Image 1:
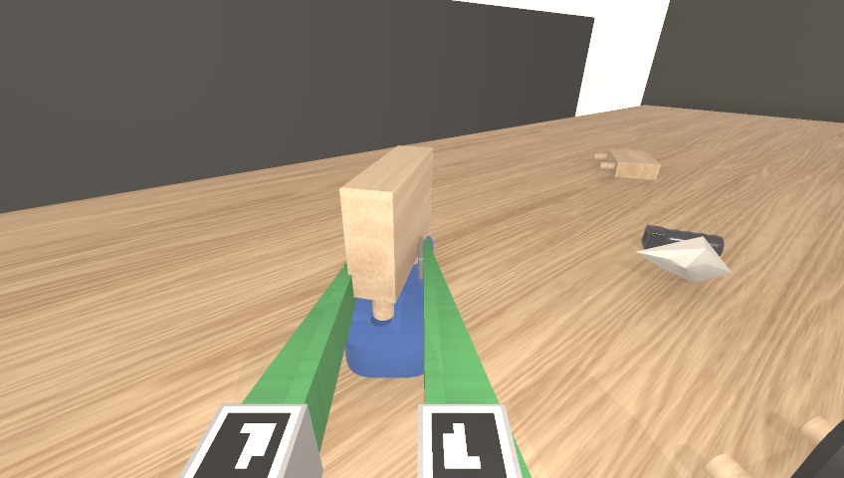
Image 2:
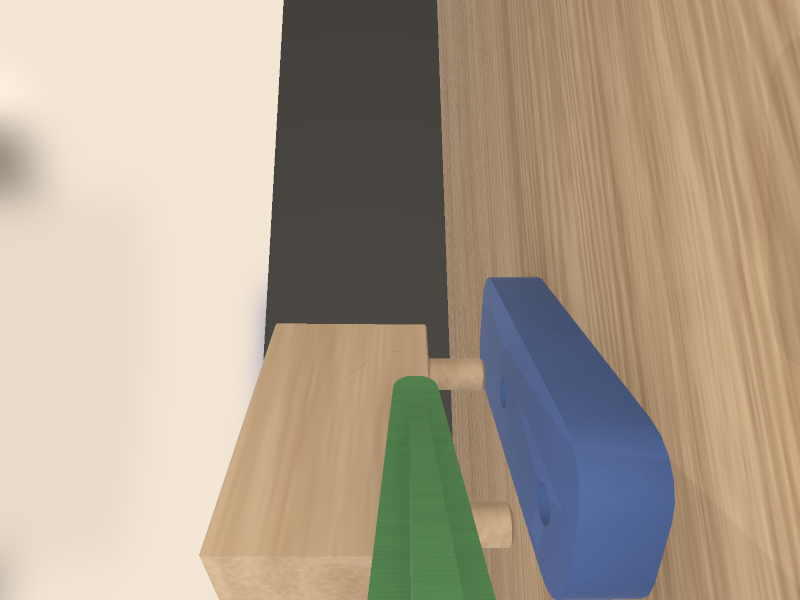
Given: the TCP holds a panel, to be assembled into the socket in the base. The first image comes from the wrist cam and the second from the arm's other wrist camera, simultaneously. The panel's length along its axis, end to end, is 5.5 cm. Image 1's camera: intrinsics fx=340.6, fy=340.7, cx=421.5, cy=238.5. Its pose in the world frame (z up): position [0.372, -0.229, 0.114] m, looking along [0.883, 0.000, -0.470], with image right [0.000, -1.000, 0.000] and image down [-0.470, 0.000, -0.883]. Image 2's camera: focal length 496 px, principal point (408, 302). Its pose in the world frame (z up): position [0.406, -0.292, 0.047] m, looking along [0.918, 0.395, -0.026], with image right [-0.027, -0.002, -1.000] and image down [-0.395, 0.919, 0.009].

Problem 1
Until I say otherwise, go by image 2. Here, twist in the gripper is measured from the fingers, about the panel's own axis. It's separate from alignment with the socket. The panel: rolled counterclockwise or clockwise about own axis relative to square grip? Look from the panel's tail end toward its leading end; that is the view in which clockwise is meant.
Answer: clockwise

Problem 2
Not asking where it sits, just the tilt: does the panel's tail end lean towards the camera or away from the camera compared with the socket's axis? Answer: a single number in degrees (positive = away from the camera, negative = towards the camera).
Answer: 0

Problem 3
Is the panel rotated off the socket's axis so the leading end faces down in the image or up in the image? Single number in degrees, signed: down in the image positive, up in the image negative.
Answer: 1

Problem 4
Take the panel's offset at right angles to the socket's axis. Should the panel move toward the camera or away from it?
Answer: away

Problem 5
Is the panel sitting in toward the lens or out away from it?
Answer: in

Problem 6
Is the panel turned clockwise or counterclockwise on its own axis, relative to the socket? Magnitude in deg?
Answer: clockwise, 13°

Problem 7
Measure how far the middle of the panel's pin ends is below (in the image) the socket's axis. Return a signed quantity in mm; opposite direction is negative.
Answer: -0.3
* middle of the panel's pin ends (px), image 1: (398, 285)
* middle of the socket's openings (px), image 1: (385, 289)
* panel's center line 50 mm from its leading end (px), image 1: (395, 176)
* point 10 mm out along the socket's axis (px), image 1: (384, 272)
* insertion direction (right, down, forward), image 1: [0.00, 0.88, 0.47]
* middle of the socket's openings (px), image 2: (520, 439)
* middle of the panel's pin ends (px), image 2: (494, 438)
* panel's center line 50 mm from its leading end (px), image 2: (273, 437)
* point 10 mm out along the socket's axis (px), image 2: (479, 440)
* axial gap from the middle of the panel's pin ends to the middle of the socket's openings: 8.4 mm
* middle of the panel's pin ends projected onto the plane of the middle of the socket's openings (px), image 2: (531, 437)
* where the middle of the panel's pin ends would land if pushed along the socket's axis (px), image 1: (398, 300)

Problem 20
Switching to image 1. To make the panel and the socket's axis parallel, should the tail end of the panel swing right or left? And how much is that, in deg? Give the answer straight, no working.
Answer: left, 1°

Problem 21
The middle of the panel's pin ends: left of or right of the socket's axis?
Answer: right

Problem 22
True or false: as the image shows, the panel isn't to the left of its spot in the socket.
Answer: True
